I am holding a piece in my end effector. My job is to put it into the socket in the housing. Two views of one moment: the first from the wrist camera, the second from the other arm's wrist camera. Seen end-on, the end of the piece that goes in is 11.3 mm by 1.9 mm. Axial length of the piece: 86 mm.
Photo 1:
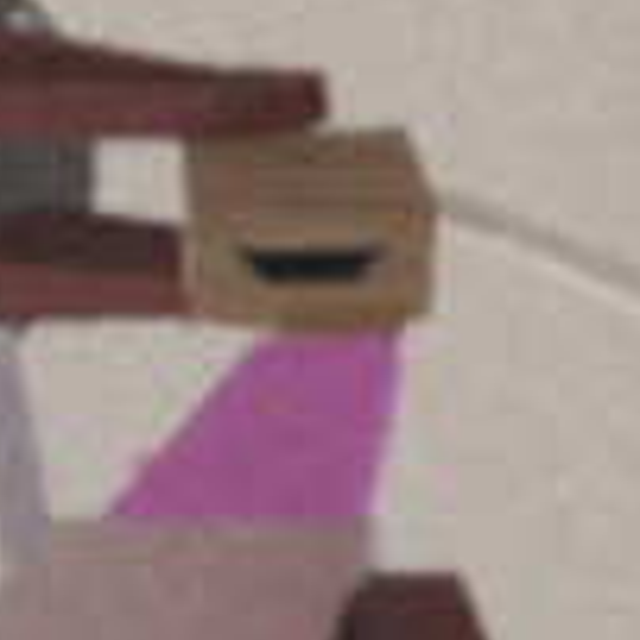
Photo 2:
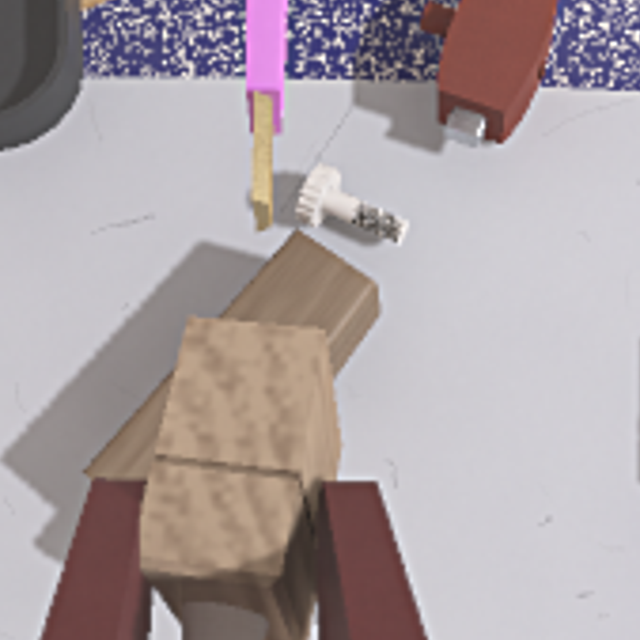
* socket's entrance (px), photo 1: (311, 265)
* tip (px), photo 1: (354, 311)
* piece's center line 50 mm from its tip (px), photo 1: (224, 552)
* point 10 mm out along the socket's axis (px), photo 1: (320, 308)
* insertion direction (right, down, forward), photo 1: [-0.01, -0.36, 0.93]
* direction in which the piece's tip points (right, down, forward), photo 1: [0.26, -0.23, 0.94]
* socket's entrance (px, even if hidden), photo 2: (272, 386)
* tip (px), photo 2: (262, 216)
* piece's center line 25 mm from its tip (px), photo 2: (266, 23)
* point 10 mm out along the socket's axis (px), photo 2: (288, 301)
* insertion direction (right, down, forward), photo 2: [-0.18, 0.83, -0.53]
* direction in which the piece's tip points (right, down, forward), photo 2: [-0.02, 0.95, -0.31]
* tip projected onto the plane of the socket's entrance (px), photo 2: (223, 388)
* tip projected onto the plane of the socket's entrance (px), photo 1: (330, 216)
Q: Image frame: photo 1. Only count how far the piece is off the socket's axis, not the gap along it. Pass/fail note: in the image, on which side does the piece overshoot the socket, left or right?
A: Right
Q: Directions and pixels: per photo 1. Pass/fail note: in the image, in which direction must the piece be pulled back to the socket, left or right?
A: Left
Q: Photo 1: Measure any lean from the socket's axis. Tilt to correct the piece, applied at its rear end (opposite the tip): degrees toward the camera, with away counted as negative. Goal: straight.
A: -10°
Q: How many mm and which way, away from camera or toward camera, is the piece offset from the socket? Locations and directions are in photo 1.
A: 4.7 mm toward the camera.
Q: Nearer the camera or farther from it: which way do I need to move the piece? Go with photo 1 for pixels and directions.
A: Farther from it.
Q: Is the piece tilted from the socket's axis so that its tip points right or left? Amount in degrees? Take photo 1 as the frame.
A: right, 14°
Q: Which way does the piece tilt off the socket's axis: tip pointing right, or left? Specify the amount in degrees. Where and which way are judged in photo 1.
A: right, 14°
